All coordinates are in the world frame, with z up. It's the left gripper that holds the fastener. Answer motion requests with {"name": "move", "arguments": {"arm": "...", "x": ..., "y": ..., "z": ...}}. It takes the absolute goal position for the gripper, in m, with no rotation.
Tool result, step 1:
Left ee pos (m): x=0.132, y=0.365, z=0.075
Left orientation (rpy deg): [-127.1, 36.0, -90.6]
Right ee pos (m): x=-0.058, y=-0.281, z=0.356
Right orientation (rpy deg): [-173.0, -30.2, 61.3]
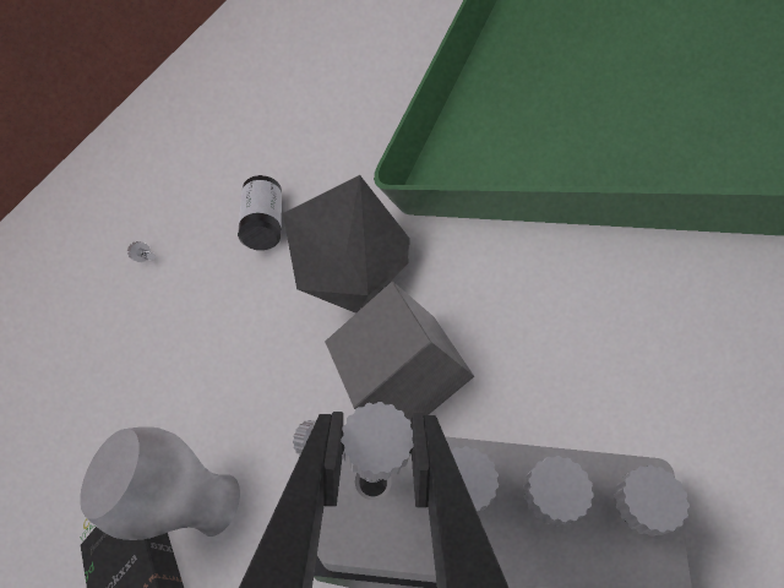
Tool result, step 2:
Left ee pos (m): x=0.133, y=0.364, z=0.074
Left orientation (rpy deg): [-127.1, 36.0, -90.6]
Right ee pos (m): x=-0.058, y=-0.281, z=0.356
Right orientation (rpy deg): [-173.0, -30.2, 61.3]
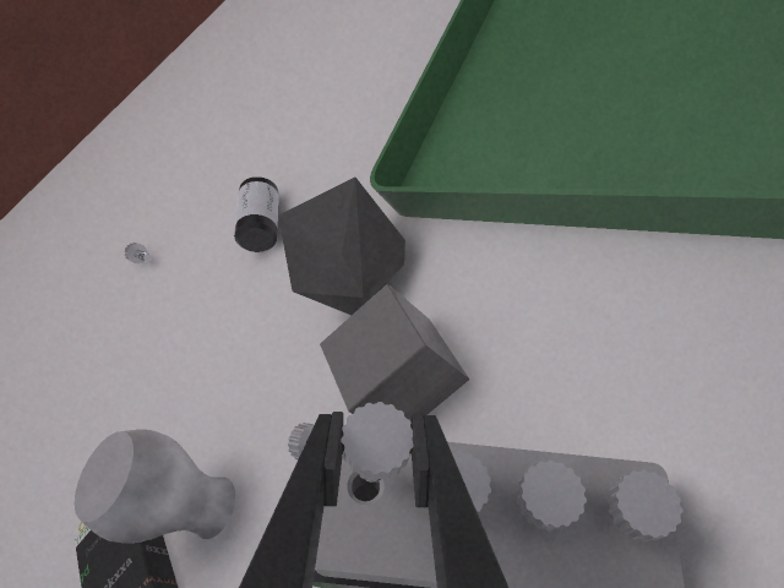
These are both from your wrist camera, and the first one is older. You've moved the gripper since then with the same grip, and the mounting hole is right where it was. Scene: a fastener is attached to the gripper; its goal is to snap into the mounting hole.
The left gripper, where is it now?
x=0.133, y=0.364, z=0.074
